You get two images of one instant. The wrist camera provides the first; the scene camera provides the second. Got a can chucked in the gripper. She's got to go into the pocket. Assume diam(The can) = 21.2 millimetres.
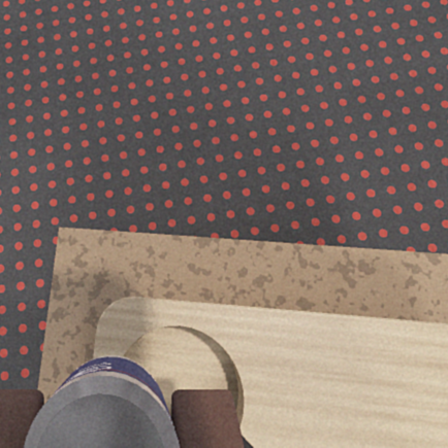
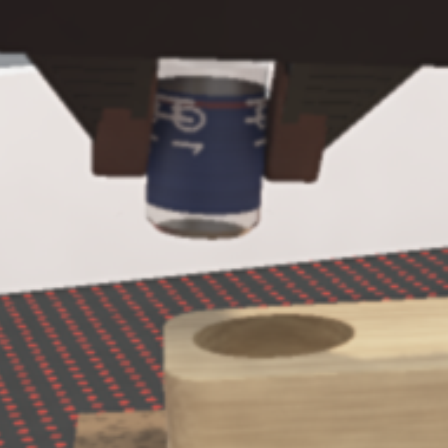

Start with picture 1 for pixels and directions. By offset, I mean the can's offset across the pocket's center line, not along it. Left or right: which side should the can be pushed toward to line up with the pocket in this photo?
right
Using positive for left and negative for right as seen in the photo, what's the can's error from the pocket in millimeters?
+12.4 mm
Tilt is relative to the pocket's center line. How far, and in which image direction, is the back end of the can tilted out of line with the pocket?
5.9° to the right
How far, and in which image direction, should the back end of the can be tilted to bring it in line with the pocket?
5.9° to the left
